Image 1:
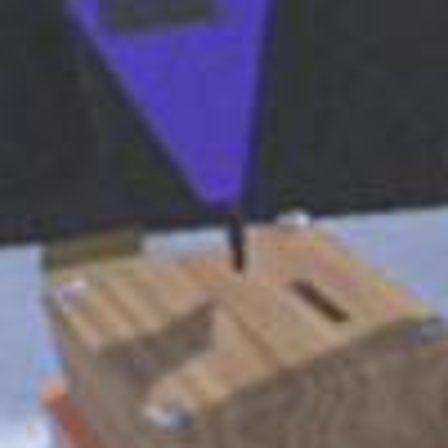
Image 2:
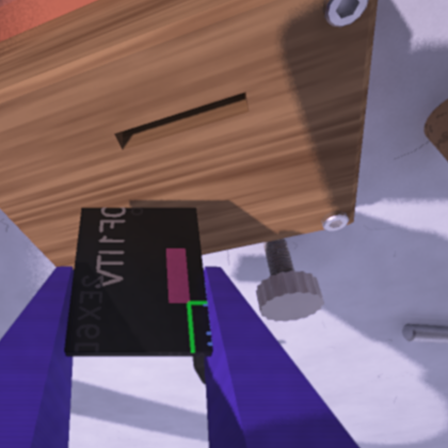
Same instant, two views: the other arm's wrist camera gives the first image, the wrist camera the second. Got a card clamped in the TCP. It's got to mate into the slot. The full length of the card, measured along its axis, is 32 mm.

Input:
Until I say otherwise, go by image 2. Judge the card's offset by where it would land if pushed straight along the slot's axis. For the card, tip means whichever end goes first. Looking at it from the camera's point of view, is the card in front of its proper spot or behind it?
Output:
behind
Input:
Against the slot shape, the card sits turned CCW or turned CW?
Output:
CW
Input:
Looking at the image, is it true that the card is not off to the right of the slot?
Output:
Yes
